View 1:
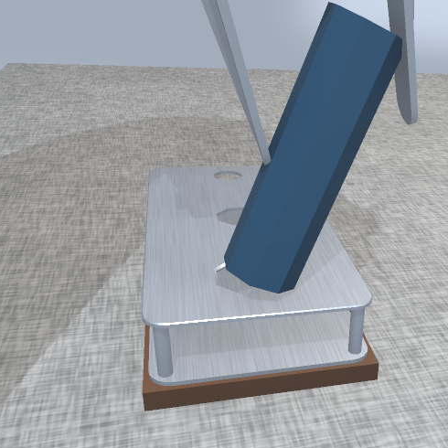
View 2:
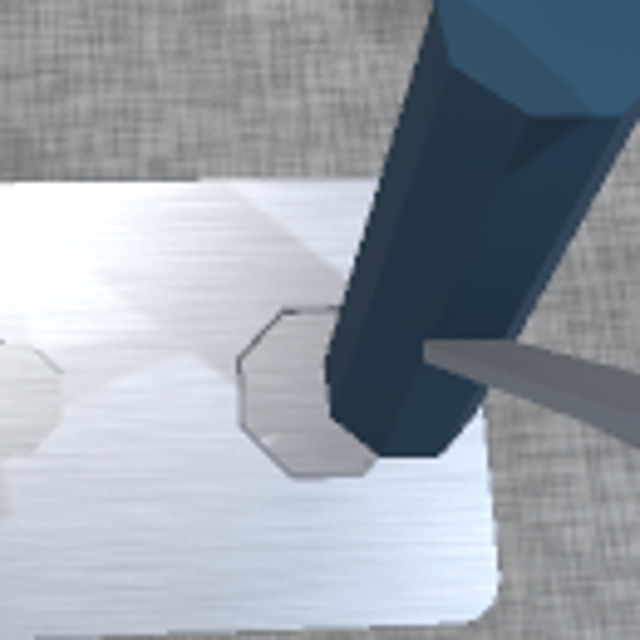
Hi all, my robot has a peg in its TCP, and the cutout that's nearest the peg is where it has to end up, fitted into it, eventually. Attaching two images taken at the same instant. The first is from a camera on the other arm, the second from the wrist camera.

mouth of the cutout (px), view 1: [255, 273]
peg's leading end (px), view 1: [259, 272]
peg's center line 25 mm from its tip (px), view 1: [286, 209]
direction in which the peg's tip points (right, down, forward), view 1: [-0.43, 0.85, 0.31]
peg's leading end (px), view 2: [398, 388]
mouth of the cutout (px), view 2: [322, 391]
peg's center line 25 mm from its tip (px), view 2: [429, 315]
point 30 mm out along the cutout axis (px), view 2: [360, 376]
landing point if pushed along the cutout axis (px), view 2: [388, 391]
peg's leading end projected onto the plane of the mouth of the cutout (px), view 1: [259, 289]

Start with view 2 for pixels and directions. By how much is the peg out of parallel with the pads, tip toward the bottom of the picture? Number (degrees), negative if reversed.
38

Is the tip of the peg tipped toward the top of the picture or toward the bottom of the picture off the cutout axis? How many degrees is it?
22 degrees down

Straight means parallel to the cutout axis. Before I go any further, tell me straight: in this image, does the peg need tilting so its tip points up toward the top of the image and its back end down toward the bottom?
Yes

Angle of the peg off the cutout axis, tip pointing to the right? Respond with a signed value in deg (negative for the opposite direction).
1

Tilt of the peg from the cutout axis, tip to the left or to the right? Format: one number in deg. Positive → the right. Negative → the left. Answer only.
1
